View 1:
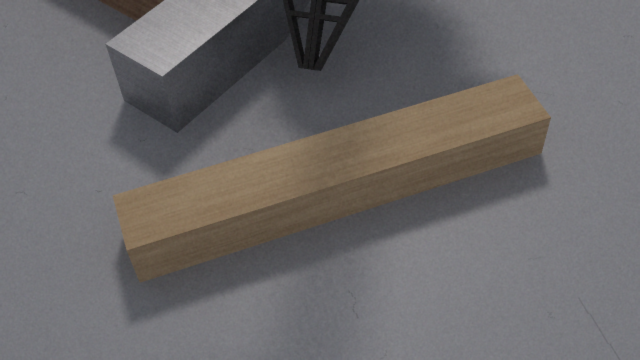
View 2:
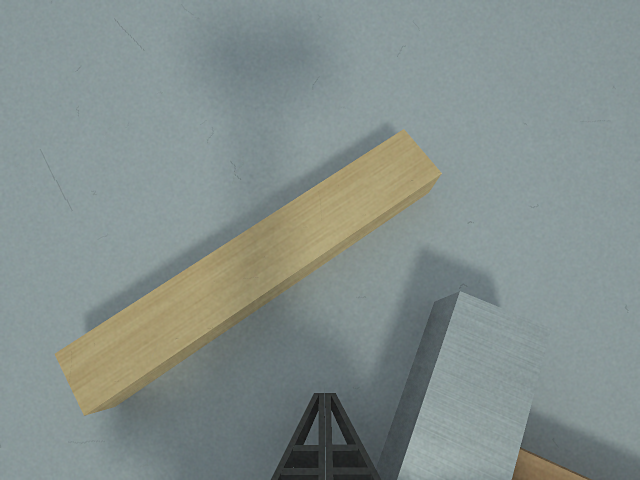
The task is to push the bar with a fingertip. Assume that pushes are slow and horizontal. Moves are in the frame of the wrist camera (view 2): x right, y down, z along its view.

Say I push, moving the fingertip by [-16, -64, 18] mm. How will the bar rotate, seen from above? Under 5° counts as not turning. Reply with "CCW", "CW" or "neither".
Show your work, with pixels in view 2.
The push goes from [324, 400] to [282, 211].
In view 2, it goes mostly up.
The center of mass is at [263, 263].
The push's line passes right of the center of mass.
Pushing up, right of the center of mass, turns it counterclockwise.
Answer: CCW

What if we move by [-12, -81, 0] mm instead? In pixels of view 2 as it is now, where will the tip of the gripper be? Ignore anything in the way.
[289, 157]
